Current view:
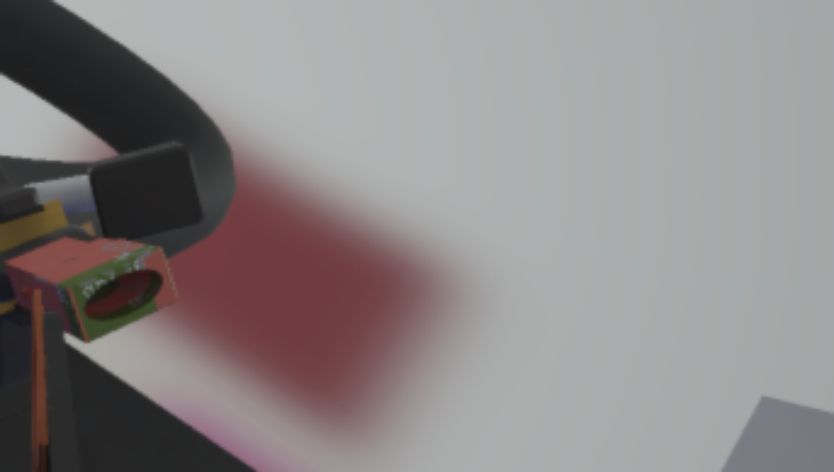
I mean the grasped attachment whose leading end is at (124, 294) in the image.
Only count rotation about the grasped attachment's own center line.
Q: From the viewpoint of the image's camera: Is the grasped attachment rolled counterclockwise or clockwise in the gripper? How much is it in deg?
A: 5° counterclockwise
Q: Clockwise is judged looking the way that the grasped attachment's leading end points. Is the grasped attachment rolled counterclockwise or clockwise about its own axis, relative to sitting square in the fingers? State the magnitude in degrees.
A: 5° clockwise
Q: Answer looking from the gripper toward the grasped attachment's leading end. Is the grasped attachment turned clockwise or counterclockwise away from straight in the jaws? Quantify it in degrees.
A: 5° clockwise
